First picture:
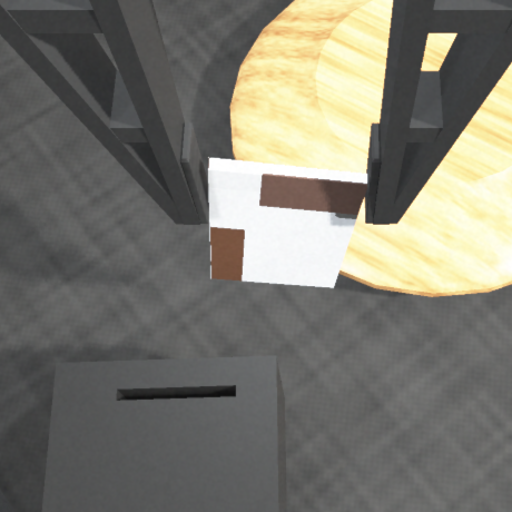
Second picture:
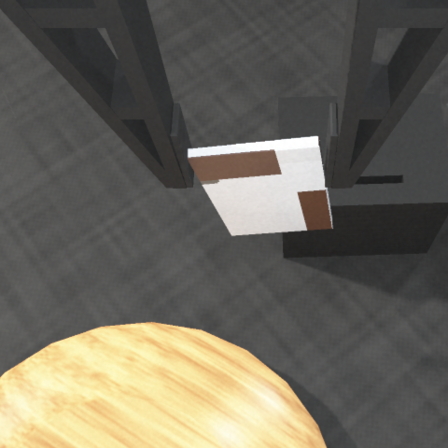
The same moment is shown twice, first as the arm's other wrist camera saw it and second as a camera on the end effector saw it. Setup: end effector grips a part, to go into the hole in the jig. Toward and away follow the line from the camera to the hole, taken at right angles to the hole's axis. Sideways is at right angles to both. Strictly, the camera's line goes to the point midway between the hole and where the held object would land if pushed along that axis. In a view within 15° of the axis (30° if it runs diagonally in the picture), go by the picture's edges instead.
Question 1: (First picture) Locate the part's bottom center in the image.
(273, 279)
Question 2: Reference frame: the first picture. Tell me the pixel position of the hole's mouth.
(176, 392)
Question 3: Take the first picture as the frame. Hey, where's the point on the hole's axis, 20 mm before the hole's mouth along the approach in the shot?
(150, 357)
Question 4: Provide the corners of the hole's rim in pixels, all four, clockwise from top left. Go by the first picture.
(116, 389), (236, 385), (236, 396), (116, 400)
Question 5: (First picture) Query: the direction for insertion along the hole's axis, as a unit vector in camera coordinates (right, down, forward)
[0.00, 0.29, 0.96]
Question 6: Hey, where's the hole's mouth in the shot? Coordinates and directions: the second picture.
(357, 180)
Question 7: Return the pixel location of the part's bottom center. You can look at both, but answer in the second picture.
(281, 228)
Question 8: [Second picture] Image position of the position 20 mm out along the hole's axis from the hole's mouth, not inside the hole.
(368, 130)
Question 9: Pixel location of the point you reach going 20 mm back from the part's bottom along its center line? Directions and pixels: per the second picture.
(265, 183)
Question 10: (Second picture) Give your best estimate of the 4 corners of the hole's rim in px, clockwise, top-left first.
(312, 177), (403, 175), (403, 182), (312, 185)
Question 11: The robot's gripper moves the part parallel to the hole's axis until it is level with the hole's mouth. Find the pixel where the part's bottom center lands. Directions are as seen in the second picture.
(282, 248)
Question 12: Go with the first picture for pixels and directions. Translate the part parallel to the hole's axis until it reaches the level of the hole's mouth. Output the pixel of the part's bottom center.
(277, 303)
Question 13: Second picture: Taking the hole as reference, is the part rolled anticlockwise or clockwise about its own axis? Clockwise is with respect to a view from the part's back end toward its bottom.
Clockwise
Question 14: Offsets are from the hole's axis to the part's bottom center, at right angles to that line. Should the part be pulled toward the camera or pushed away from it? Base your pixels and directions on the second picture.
pushed
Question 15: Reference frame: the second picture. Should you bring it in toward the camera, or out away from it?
Out away from it
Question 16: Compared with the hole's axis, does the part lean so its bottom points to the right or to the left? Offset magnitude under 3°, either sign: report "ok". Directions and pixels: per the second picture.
Right
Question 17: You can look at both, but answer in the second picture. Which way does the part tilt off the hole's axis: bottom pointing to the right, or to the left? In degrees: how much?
8° right
